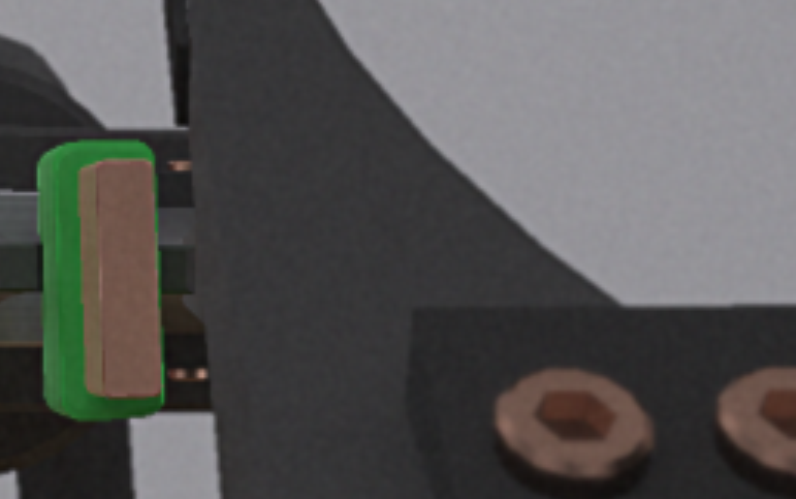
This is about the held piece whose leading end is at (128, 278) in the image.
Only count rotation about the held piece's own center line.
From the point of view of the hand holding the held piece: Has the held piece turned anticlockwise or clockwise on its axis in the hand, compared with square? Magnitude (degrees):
Clockwise, 2°
